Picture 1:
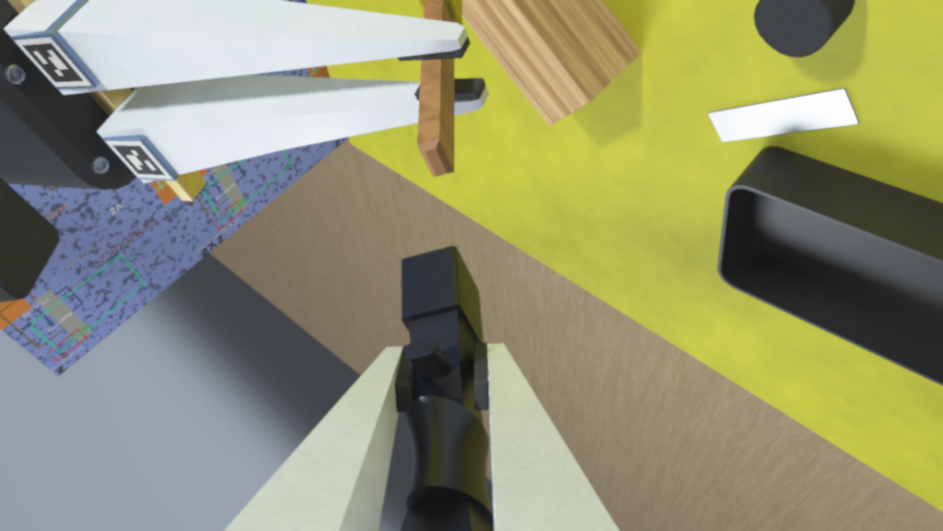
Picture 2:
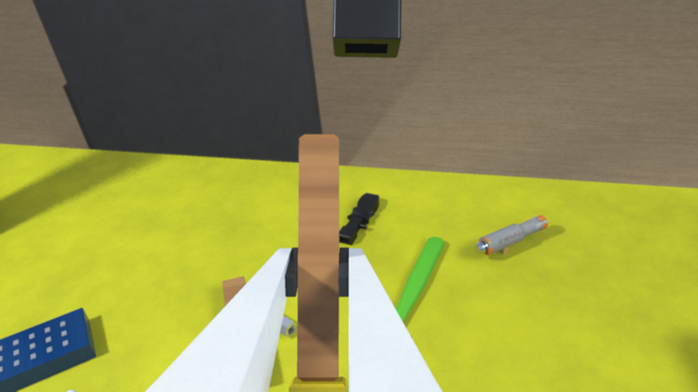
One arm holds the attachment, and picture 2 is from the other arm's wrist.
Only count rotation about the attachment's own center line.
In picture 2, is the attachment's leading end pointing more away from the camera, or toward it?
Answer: Toward
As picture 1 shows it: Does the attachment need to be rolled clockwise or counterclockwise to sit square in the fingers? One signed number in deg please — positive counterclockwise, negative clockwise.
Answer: -16
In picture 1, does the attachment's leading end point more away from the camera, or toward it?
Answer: Away
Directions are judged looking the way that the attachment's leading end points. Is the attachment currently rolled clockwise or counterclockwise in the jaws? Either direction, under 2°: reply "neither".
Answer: Counterclockwise
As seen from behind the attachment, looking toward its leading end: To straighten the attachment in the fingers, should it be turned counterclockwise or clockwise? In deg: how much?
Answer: Clockwise, 16°
